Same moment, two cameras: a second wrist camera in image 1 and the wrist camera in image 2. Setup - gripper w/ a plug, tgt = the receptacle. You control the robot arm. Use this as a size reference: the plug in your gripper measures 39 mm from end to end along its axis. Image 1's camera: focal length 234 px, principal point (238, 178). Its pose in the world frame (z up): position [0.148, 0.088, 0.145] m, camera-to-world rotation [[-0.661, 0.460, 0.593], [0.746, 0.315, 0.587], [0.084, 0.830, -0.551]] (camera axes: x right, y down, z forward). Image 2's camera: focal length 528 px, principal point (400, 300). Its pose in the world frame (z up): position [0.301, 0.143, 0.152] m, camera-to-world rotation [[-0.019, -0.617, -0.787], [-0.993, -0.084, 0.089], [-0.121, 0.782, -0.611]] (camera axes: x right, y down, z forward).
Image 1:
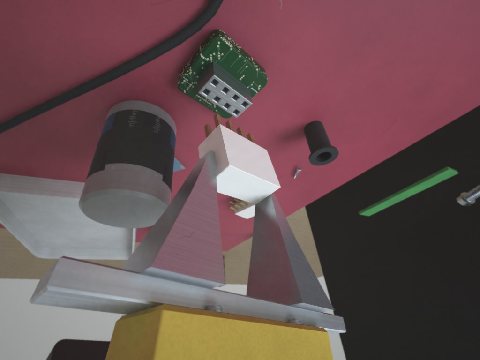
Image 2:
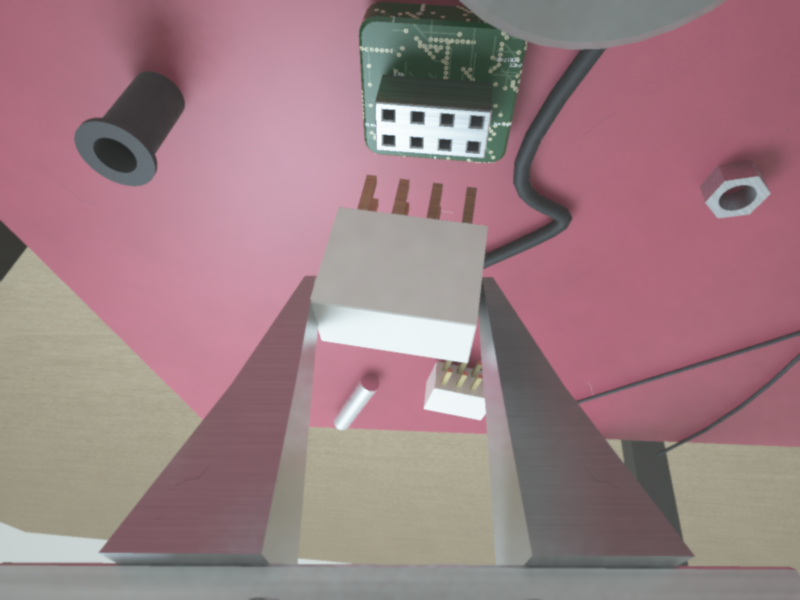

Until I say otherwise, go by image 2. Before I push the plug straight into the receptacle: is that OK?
Not yet. Tilt the plug's back end 3° to the right and 7° toward the viewer, pivoting on its leading end. Then push it straight in.
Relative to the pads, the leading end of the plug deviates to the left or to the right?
right
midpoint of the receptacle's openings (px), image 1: (226, 98)
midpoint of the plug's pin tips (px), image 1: (229, 130)
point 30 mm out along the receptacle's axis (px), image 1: (229, 134)
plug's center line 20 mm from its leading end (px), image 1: (236, 157)
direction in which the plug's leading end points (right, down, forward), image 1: [-0.20, -0.79, 0.58]
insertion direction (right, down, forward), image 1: [-0.08, -0.83, 0.55]
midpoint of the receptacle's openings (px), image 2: (431, 131)
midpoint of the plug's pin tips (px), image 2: (420, 196)
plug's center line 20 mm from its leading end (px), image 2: (407, 261)
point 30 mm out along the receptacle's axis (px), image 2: (420, 204)
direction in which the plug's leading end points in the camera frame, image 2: [0.17, -0.84, 0.51]
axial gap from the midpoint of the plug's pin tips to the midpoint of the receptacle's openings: 27 mm
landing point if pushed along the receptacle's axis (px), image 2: (430, 131)
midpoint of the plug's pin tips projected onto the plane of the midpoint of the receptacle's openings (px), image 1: (226, 99)
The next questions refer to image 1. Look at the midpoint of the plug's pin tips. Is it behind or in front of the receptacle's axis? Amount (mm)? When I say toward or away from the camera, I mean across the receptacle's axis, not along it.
0 mm
